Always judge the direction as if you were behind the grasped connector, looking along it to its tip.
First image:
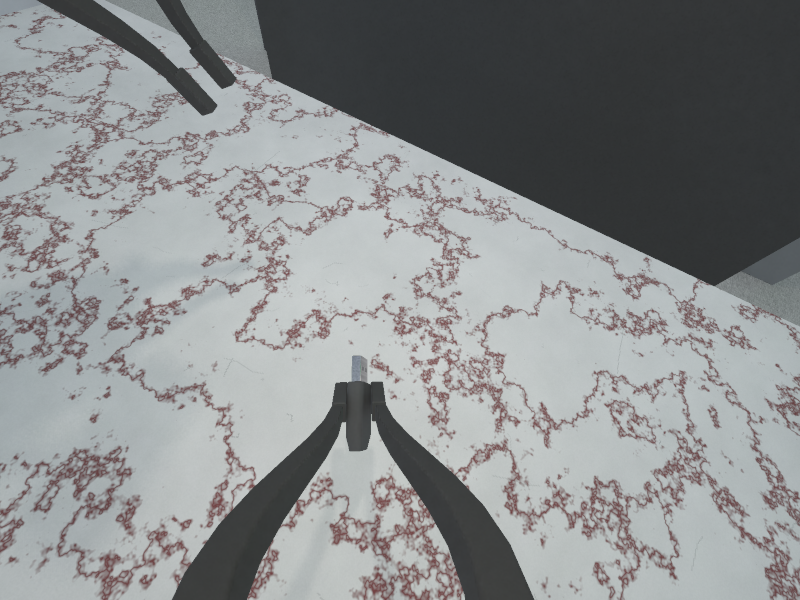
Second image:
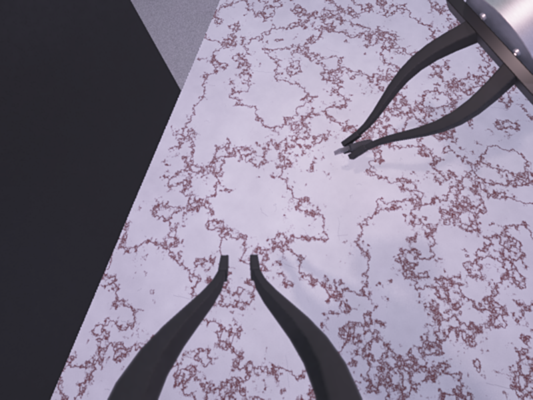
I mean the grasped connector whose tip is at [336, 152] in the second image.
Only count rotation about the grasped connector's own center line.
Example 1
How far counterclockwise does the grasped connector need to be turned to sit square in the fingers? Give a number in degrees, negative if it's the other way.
-17

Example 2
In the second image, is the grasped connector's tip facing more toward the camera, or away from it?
Toward
